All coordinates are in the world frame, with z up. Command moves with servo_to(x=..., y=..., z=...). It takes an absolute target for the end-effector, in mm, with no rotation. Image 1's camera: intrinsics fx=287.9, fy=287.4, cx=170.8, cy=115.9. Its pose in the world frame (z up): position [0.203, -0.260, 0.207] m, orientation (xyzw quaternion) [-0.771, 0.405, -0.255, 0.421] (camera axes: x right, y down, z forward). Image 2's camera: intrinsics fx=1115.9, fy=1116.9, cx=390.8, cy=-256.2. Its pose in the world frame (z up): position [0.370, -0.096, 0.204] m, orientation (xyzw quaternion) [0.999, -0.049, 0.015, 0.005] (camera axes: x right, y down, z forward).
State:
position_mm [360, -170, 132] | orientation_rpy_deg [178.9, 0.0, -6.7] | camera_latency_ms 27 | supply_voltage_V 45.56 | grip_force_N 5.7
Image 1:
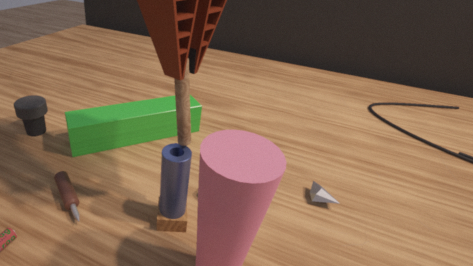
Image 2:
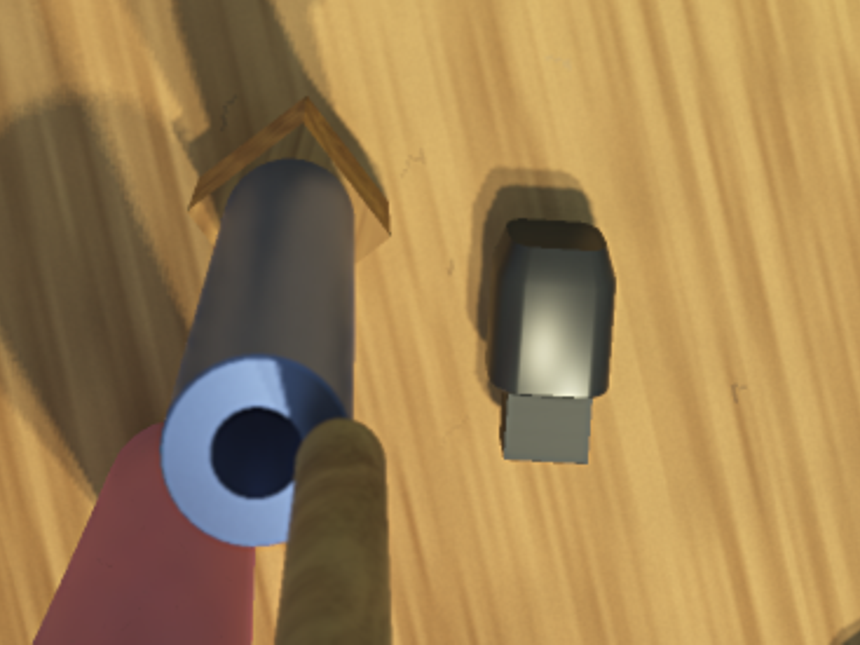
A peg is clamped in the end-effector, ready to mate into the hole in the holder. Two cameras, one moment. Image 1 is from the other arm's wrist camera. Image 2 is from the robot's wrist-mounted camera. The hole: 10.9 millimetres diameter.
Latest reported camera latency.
27 ms
